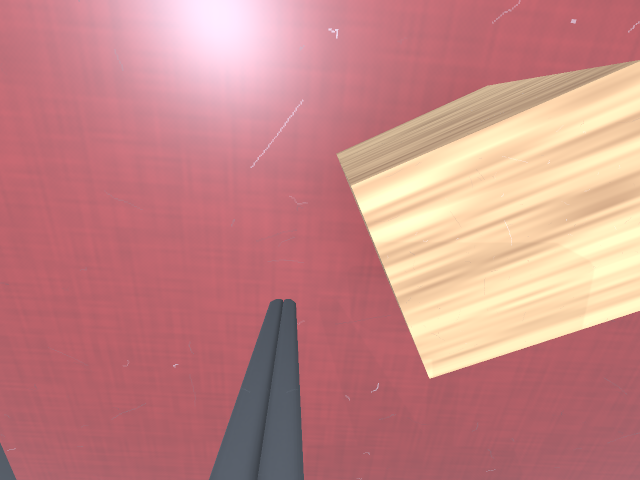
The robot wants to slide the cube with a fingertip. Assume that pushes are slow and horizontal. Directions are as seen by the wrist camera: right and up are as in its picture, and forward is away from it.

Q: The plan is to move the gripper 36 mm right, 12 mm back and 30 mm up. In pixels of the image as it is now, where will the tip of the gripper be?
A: [405, 211]

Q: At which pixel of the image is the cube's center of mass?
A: [462, 213]

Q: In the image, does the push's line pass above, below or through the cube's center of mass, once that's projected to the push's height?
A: Above it

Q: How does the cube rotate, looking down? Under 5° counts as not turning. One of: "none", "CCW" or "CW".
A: CW

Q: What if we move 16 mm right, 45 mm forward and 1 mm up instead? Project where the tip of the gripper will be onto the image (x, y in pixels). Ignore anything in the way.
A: [329, 284]

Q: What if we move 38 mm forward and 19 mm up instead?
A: [293, 246]

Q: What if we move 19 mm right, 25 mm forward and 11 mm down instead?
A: [338, 319]

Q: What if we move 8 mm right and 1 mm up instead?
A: [307, 302]
